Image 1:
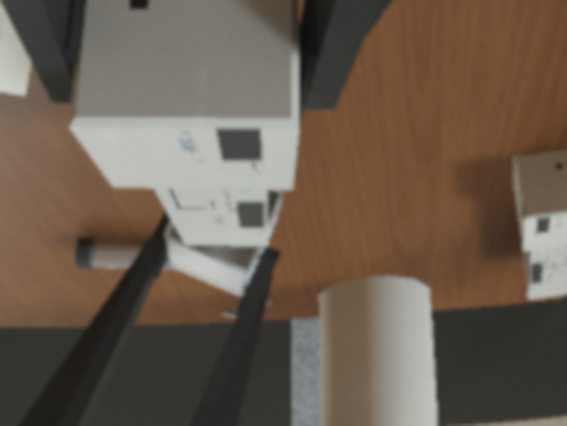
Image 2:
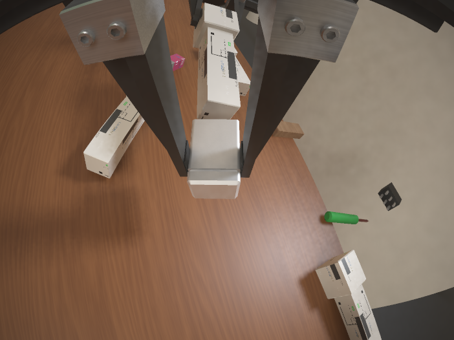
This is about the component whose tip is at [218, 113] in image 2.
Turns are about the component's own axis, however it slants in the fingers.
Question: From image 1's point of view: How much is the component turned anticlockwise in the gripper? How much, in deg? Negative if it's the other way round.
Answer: 0
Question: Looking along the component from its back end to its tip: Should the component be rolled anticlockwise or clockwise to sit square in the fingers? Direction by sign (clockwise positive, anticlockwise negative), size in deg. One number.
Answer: 0
